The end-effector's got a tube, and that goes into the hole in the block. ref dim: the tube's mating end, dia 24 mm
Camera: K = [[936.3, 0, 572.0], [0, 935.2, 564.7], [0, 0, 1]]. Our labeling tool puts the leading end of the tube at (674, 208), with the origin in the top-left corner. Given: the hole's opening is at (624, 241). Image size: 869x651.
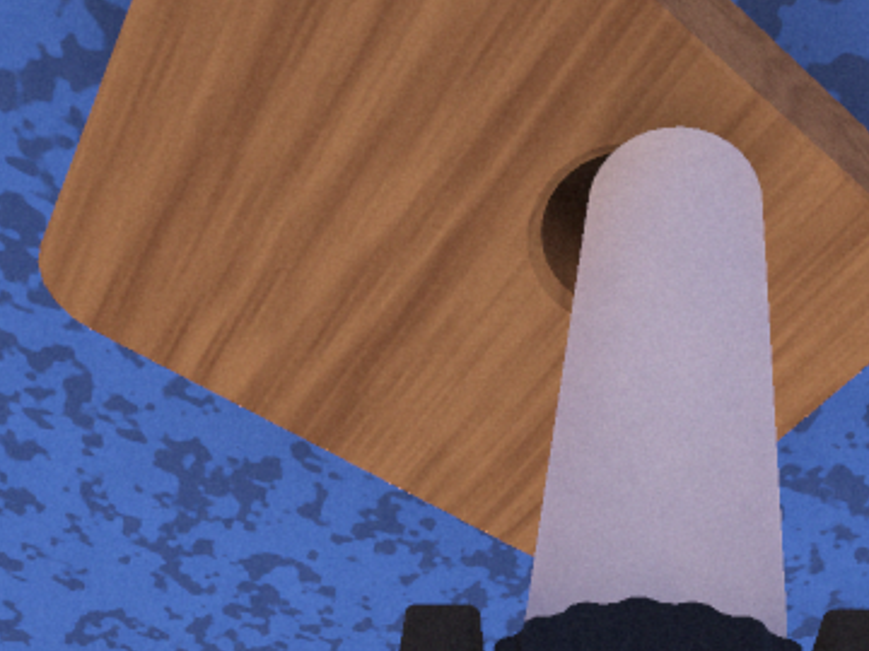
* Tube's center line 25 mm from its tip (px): (669, 319)
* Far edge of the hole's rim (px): (634, 314)
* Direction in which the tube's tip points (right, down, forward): [0.09, -0.78, 0.61]
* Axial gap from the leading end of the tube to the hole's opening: 3.0 mm
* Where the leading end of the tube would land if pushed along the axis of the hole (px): (672, 198)
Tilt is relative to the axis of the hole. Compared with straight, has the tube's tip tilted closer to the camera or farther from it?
Closer to the camera.
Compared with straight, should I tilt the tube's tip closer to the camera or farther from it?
Farther from the camera.
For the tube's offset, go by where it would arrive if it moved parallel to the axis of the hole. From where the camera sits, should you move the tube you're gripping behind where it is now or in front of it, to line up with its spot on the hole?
Behind
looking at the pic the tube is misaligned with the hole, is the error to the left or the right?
to the right
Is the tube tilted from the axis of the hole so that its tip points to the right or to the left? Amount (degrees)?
6 degrees right
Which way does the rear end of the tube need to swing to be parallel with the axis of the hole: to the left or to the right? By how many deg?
6 degrees right
